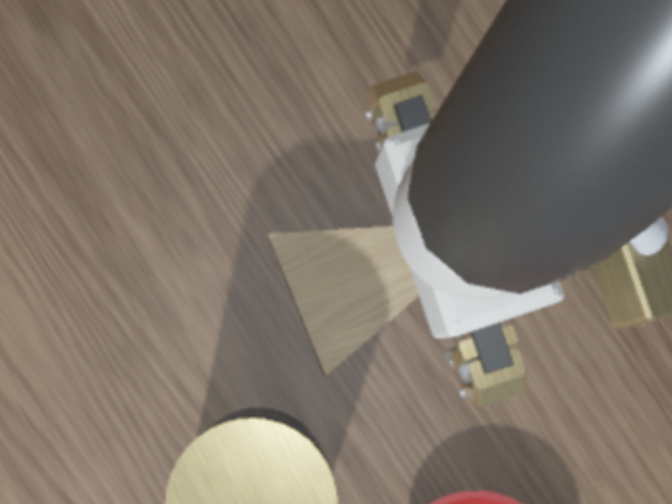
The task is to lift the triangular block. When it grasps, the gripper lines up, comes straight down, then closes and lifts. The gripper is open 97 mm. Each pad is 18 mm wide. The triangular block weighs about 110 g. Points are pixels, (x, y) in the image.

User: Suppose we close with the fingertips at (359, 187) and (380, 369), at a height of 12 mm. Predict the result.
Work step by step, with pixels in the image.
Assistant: Way in: clear.
The fingers overlap it by 29 mm from their tips.
Width at the pads: 56 mm
Once gripped, the pads press on it about 20° from head-on.
Weight: about 110 g
Center of mass: (364, 279), 5 mm horizontally from the middle of where it's gripped
The pads can hold that.
Answer: It's held firmly, and lifts cleanly.
